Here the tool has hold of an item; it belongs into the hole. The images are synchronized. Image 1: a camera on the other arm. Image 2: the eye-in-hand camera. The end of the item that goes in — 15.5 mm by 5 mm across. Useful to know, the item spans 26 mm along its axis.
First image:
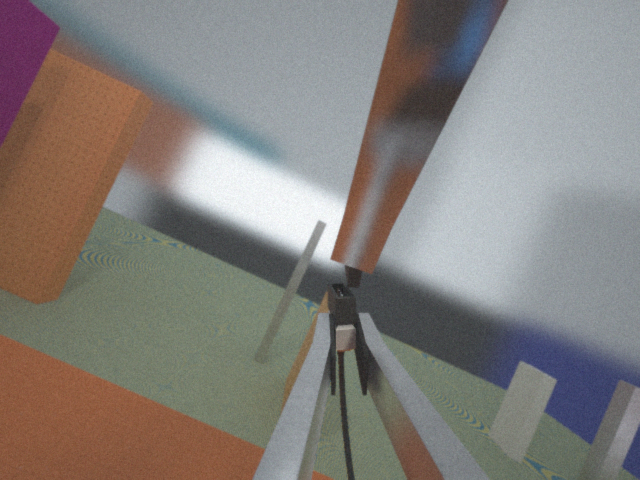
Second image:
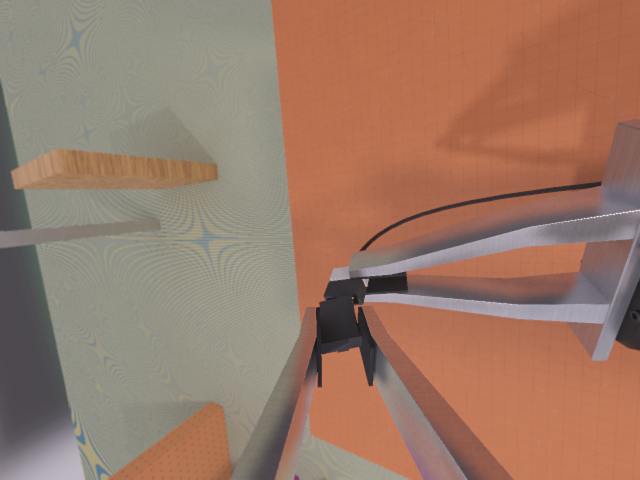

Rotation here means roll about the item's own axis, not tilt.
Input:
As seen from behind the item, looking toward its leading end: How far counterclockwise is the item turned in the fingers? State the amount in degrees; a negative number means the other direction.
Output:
14
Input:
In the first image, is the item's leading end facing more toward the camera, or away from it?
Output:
Away
